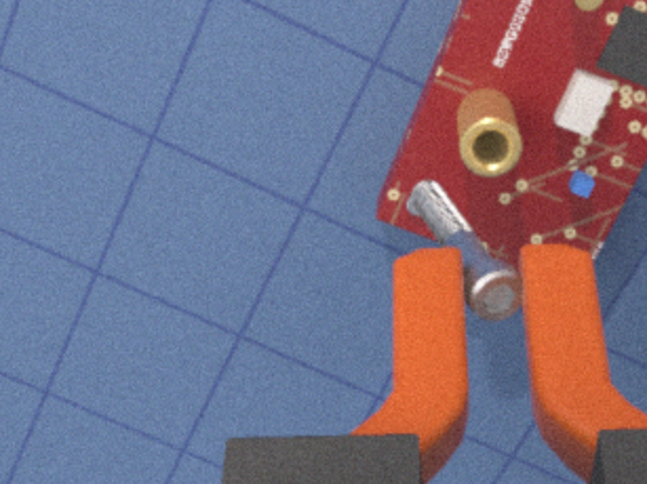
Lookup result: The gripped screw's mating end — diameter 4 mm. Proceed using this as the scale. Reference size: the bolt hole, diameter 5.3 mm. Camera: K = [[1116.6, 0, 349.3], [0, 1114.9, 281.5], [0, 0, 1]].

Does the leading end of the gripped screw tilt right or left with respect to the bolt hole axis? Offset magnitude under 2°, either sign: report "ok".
Left
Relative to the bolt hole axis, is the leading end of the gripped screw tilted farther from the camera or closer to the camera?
Closer
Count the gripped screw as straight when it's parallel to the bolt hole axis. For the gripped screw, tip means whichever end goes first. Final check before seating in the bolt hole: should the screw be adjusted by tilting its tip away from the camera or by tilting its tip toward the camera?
It should be adjusted by tilting its tip 8° away from the camera.
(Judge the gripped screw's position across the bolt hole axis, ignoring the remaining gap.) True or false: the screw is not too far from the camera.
True
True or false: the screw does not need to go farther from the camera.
False
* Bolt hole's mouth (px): [491, 148]
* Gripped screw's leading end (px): [426, 194]
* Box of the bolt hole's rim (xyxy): [472, 131, 509, 166]
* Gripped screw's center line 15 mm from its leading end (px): [467, 253]
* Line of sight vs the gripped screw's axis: 32°
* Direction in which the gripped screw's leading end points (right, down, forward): [-0.24, -0.50, 0.83]
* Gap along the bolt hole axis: 26.6 mm
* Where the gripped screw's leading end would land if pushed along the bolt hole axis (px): [425, 129]
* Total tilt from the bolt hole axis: 19°
